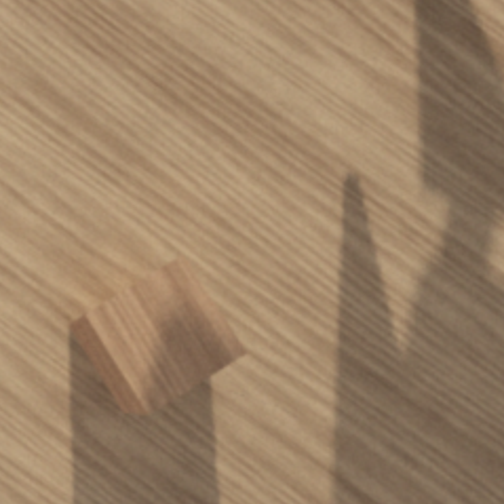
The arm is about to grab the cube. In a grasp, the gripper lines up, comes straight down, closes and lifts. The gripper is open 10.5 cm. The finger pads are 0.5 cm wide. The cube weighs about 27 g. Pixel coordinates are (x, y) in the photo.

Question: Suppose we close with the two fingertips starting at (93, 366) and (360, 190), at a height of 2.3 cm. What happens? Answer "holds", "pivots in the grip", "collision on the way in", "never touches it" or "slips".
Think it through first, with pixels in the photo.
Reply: Way in: clear.
The fingers overlap it by 1.3 cm from their tips.
Width at the pads: 3.5 cm
Once gripped, the pads press on it head-on.
Weight: about 27 g
Center of mass: (151, 338), 0.3 cm horizontally from the middle of where it's gripped
The pads can hold that.
Answer: holds
